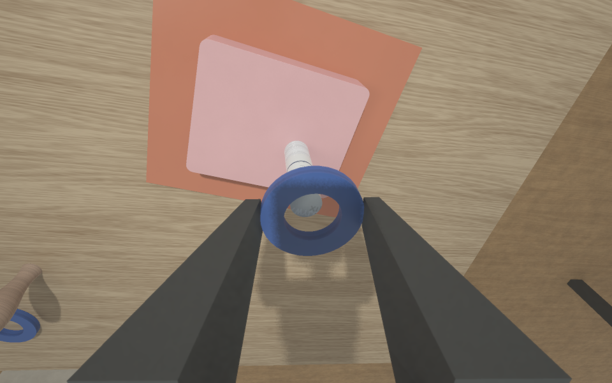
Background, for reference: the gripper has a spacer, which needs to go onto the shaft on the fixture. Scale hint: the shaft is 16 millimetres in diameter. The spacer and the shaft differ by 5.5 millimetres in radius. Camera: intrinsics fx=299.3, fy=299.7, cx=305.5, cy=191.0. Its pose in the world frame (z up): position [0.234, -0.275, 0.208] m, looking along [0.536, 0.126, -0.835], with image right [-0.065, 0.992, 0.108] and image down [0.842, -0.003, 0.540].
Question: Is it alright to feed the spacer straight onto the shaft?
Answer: Yes. It's lined up and straight, so slide it straight on.
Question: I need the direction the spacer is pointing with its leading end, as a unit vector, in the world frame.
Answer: [-0.01, 0.00, -1.00]
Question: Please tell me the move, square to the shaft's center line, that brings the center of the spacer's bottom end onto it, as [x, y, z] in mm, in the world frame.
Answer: [0.5, -1.8, 0.0]
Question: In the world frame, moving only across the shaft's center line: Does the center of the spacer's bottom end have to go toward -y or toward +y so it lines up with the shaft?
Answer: -y
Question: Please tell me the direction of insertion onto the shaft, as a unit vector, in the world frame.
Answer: [0.00, 0.00, -1.00]
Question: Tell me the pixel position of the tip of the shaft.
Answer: [306, 204]
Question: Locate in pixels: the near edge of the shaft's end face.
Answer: [303, 190]
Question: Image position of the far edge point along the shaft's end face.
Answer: [308, 216]
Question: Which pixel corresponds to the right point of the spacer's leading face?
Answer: [360, 200]
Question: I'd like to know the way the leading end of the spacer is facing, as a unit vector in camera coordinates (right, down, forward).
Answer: [-0.11, -0.54, 0.83]
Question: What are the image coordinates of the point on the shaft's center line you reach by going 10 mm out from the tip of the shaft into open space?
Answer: [308, 216]
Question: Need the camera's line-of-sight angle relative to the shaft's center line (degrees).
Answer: 36
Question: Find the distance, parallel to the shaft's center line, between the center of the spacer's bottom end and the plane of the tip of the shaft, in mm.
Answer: 6 mm
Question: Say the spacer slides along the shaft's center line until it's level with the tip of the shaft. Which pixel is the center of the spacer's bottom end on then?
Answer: [310, 203]
